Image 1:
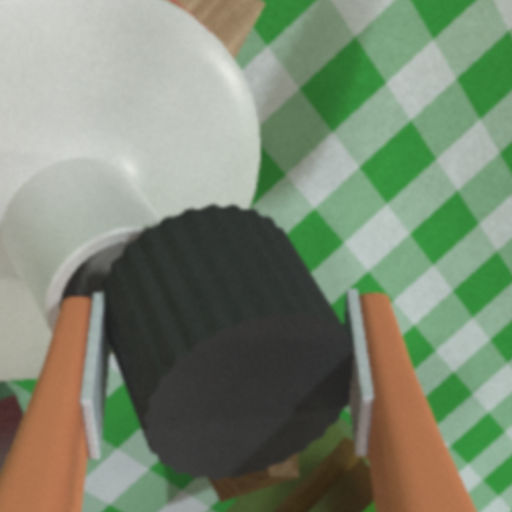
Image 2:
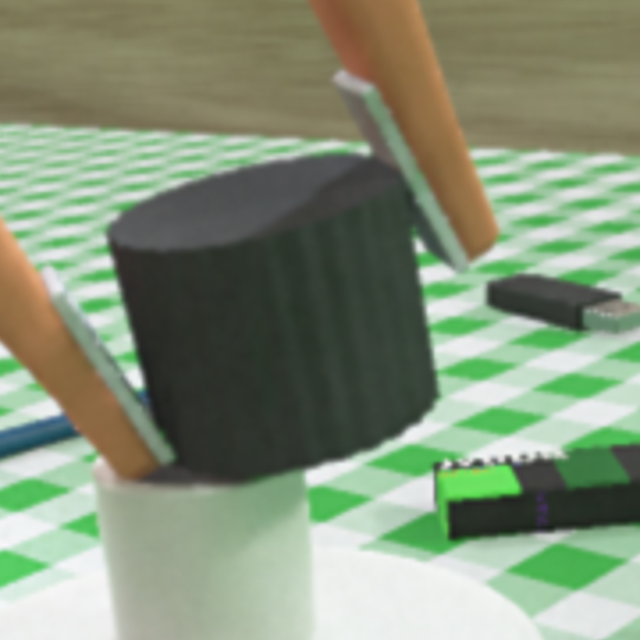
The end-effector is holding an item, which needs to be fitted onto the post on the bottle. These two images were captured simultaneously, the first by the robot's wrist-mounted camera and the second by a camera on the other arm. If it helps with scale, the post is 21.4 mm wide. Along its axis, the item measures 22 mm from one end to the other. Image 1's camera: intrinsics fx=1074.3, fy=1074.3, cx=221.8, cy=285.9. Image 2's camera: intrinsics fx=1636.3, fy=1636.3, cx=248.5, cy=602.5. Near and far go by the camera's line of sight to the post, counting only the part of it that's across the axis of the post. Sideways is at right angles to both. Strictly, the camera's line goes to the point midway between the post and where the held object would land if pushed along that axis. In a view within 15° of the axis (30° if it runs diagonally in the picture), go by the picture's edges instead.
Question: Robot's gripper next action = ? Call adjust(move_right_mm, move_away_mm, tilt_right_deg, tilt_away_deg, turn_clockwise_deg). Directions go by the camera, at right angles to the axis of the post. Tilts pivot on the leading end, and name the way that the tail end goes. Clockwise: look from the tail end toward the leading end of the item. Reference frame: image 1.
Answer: adjust(-9.2, -5.0, 7, 1, 0)
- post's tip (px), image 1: [120, 294]
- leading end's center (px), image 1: [198, 288]
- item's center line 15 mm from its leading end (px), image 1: [235, 362]
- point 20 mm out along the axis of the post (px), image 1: [181, 387]
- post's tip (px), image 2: [196, 454]
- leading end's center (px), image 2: [298, 415]
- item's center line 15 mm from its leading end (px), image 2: [267, 271]
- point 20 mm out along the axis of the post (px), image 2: [174, 255]
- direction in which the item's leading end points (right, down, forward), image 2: [0.21, 0.87, 0.45]
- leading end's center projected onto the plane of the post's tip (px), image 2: [300, 441]
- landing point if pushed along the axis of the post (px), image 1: [190, 277]

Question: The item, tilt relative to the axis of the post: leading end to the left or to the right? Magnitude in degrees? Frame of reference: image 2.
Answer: 7° right
